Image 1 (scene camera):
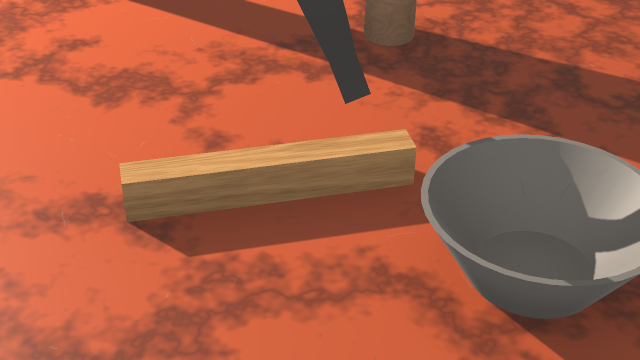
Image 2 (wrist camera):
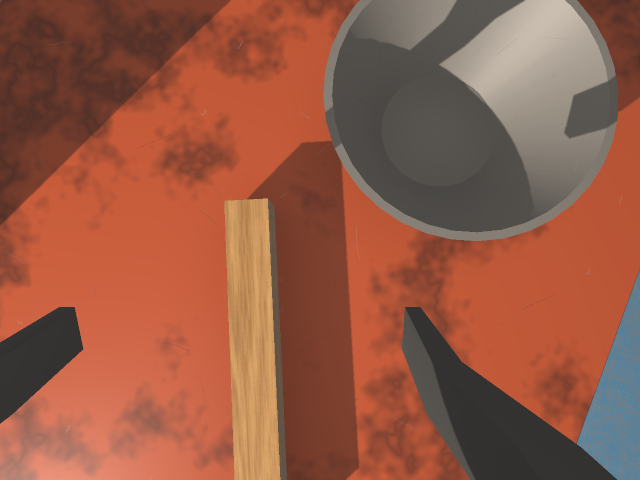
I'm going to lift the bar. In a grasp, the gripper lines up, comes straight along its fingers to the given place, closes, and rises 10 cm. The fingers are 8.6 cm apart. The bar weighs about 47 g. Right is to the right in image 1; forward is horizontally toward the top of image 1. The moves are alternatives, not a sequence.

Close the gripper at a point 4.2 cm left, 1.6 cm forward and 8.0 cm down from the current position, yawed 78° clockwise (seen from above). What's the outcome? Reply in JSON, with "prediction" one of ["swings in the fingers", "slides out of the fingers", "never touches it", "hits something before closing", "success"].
{"prediction": "hits something before closing"}

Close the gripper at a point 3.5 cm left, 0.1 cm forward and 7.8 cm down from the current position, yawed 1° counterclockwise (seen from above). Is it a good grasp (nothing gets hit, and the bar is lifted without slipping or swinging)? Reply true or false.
true

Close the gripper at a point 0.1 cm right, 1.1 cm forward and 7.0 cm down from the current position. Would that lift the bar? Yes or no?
Yes

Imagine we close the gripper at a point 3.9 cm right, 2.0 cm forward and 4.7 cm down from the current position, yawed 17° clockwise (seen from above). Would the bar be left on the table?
Yes.

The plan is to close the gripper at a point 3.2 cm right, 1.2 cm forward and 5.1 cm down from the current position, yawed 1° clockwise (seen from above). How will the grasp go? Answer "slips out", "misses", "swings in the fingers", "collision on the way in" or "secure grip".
misses

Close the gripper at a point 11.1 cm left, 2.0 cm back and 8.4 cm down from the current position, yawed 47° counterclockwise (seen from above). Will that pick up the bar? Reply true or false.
false

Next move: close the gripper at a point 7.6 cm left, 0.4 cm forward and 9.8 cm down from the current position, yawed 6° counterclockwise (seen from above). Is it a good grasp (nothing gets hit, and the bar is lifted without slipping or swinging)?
No

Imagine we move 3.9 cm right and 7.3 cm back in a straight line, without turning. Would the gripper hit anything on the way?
No

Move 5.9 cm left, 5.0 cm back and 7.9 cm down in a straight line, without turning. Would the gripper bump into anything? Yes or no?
Yes
